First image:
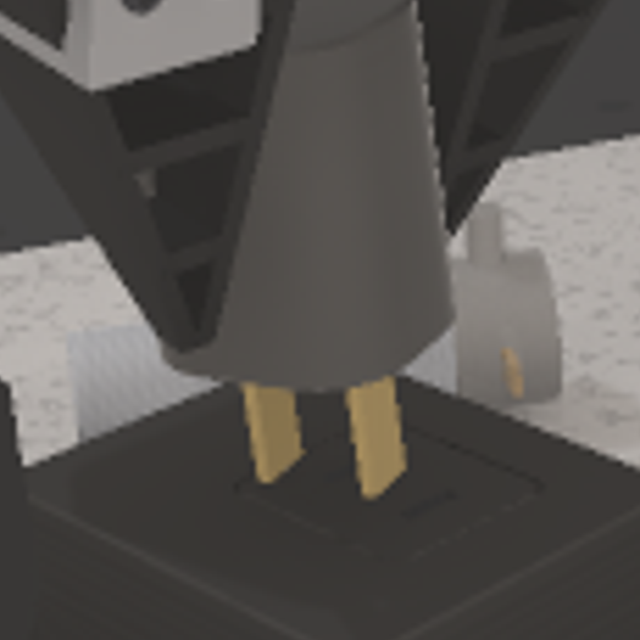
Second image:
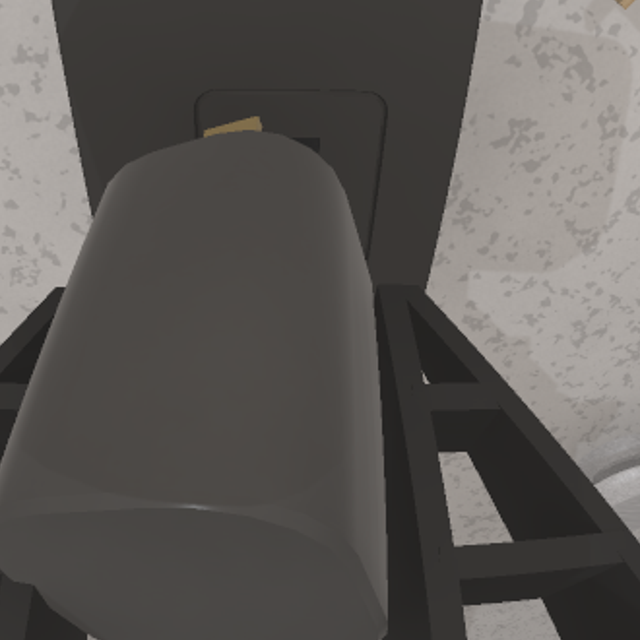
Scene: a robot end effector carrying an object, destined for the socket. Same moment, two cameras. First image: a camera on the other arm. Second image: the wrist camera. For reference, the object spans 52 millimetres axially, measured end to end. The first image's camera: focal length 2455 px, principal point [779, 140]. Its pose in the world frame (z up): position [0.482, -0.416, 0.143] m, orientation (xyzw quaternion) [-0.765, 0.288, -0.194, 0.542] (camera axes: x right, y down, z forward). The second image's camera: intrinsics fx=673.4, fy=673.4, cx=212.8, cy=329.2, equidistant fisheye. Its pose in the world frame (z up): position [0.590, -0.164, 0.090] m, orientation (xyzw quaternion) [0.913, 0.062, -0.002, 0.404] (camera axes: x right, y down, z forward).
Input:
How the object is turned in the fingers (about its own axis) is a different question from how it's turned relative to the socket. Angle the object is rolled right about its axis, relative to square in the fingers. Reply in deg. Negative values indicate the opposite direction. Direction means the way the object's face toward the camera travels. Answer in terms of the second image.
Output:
-18
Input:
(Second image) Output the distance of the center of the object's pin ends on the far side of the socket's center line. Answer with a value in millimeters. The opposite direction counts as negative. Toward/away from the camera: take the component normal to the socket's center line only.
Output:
-3.8
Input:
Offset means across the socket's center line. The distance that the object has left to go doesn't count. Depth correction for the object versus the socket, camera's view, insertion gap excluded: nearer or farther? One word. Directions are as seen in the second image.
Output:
farther
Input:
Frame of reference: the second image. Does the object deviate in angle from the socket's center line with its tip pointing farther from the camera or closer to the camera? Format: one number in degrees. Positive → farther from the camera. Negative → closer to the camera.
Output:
+2
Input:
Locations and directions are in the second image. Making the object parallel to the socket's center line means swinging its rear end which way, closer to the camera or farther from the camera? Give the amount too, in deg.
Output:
2 degrees farther
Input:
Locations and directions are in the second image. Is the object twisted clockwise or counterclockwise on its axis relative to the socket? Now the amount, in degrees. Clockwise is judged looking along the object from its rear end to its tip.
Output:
19 degrees counterclockwise
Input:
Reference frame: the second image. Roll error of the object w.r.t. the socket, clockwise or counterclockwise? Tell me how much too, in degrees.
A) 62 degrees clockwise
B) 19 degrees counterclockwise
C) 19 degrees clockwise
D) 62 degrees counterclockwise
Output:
B
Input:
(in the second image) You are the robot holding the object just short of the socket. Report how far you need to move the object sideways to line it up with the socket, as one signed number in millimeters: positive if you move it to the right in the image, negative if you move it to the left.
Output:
+4.4 mm
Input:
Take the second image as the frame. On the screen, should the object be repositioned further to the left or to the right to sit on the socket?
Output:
It should be repositioned further to the right.
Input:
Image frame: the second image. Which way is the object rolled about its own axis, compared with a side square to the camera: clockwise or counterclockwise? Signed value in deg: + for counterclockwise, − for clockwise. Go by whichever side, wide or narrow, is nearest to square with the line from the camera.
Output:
+25
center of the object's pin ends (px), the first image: [332, 477]
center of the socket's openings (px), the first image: [389, 486]
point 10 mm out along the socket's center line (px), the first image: [382, 400]
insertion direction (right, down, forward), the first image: [0.02, 0.94, 0.34]
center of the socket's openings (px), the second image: [289, 189]
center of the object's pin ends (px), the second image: [252, 172]
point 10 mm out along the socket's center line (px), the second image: [291, 241]
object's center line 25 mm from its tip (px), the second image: [232, 323]
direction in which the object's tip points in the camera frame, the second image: [0.11, -0.72, 0.69]
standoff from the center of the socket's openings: 1.7 mm
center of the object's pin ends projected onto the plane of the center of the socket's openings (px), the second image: [252, 164]
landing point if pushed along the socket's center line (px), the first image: [333, 492]
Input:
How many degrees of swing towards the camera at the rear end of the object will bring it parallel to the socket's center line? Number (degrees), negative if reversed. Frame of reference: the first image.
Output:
-1
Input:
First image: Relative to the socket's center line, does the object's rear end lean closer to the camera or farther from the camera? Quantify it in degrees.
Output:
1 degree closer
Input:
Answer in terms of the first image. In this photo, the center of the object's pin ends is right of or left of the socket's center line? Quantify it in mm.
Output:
5.8 mm left
